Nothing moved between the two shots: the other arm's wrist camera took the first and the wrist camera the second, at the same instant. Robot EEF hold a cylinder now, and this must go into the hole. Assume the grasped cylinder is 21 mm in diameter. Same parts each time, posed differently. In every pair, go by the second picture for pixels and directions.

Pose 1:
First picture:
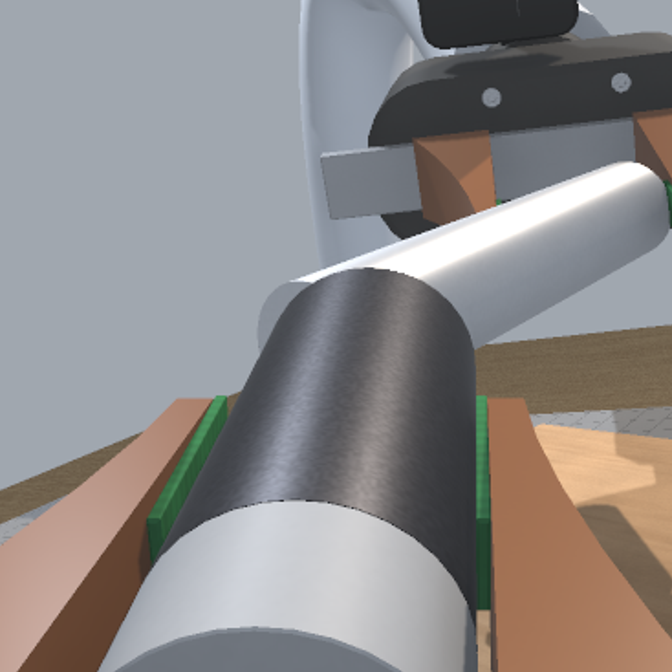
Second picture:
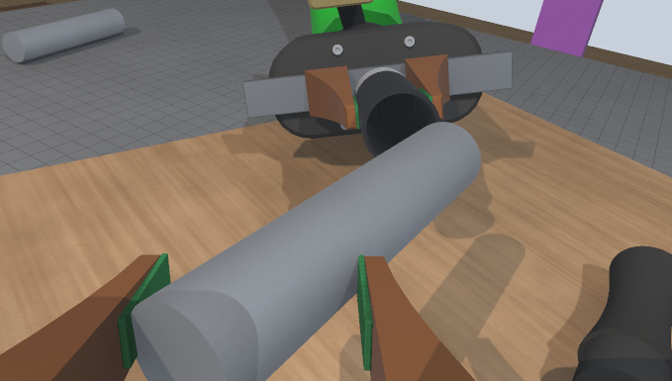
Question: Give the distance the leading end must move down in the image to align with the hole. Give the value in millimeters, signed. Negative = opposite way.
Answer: -4.6

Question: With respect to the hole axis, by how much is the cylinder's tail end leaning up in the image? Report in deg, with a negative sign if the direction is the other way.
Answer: -4.6

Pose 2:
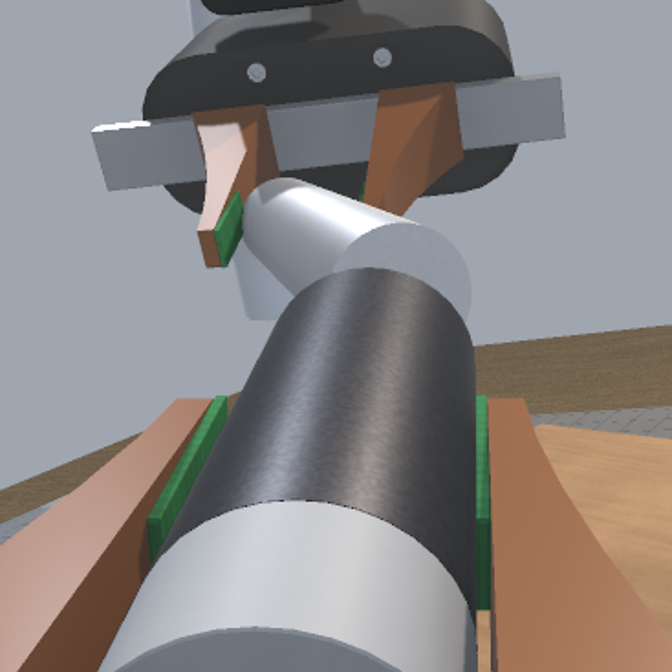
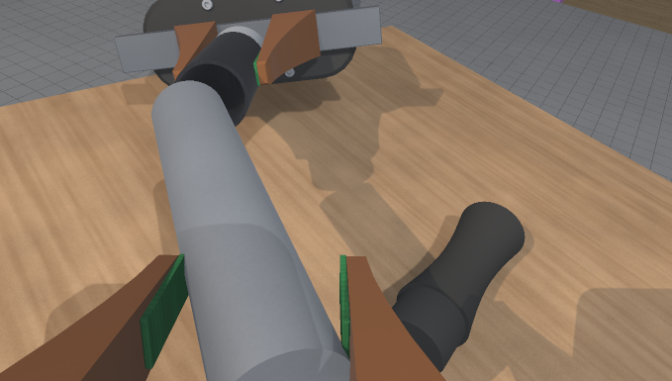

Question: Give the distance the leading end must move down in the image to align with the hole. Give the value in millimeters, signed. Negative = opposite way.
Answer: 1.0

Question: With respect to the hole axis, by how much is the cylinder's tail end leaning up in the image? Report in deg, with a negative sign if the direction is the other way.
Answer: -6.7

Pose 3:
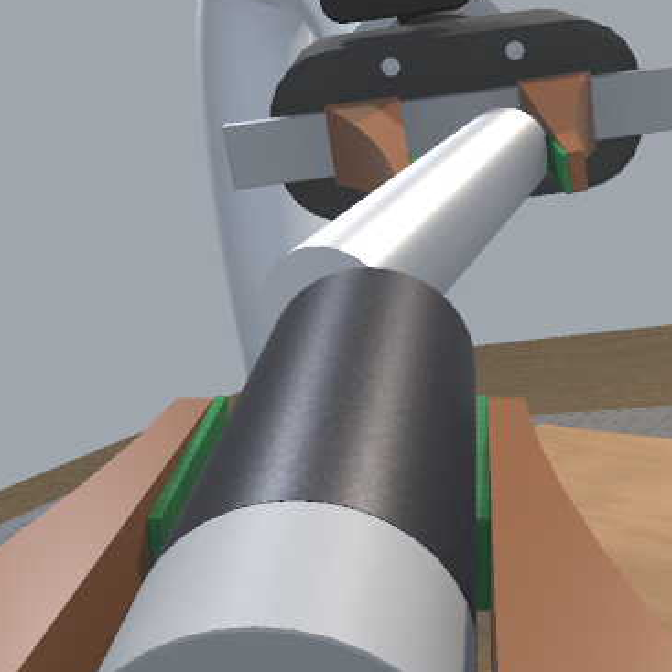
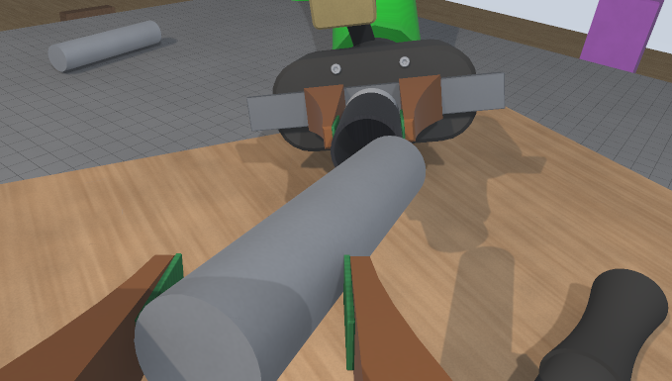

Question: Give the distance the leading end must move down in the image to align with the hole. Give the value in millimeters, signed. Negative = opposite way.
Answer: -0.4

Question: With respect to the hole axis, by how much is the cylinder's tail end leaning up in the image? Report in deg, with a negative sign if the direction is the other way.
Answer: 0.0

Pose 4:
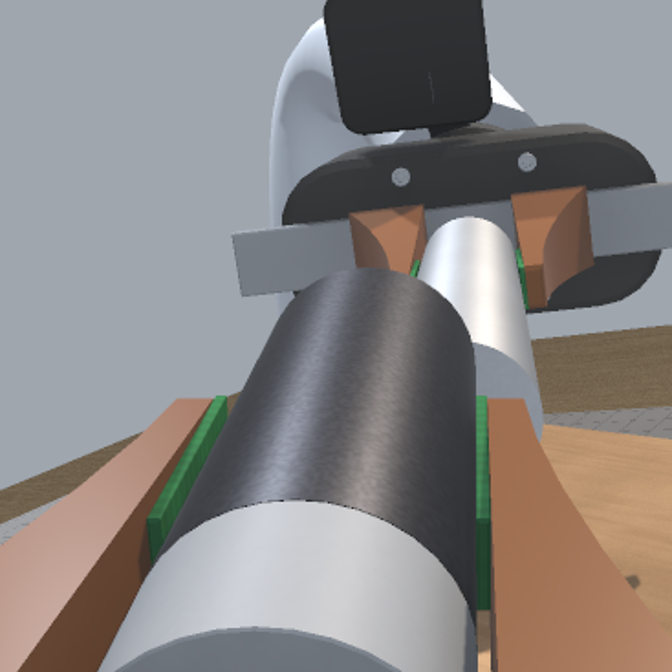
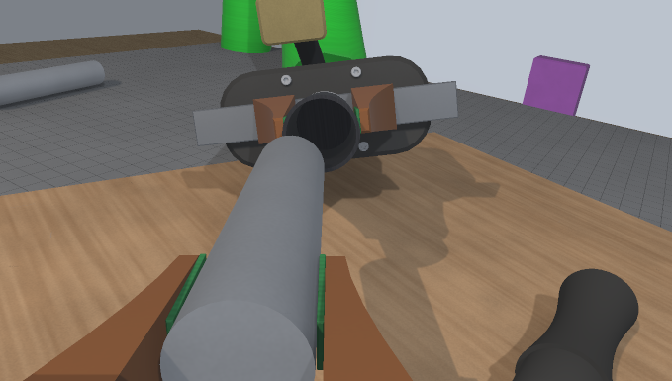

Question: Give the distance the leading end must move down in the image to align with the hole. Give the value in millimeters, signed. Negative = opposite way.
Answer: -10.3

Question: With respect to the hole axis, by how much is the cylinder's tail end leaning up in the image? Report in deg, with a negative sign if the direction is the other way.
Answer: -6.7
